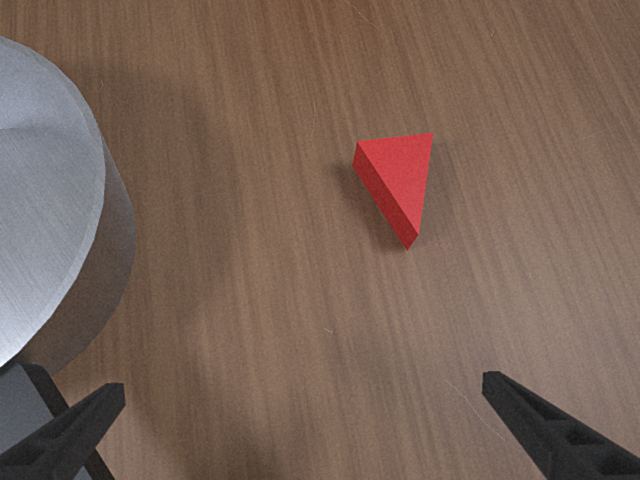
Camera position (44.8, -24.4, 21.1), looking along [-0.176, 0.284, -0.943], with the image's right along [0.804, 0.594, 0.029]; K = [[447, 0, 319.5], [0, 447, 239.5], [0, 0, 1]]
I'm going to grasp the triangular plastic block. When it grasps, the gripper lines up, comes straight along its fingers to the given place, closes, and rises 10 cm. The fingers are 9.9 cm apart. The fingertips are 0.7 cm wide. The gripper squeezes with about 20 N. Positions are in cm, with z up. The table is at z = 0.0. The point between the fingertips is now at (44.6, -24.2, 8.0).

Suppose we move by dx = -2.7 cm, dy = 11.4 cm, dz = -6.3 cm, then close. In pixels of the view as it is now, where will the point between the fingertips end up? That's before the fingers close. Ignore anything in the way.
(401, 160)

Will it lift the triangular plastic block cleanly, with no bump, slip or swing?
Yes.

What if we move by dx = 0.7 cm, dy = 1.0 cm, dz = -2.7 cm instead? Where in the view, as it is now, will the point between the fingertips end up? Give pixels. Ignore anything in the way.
(339, 377)

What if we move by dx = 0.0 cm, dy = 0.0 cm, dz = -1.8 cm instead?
(306, 389)
